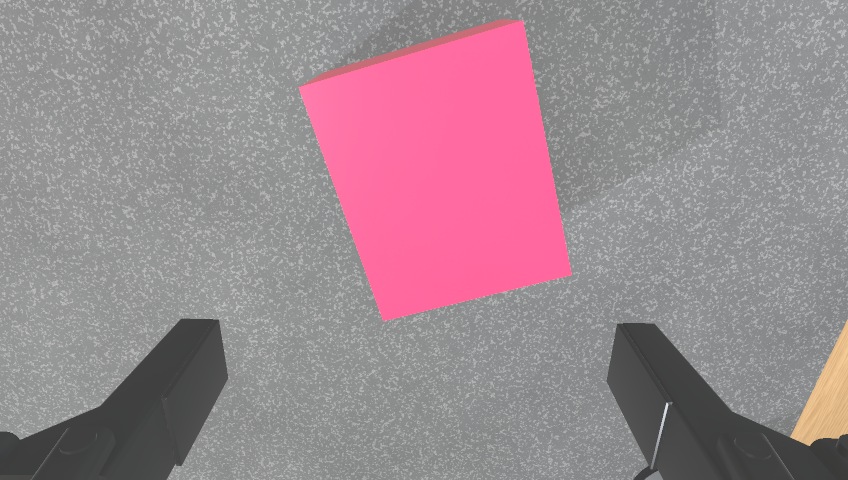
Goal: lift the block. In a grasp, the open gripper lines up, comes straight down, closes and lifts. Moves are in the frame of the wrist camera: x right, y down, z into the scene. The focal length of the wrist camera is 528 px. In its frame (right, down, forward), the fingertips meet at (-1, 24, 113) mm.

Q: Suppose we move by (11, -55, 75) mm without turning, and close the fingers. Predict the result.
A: It's held firmly, and lifts cleanly.

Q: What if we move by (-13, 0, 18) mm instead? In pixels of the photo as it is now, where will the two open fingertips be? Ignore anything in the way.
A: (199, 334) and (534, 337)

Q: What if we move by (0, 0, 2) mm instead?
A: (228, 347) and (608, 350)

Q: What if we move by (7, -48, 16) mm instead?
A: (278, 139) and (617, 143)

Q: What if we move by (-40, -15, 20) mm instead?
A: (98, 273) and (426, 276)
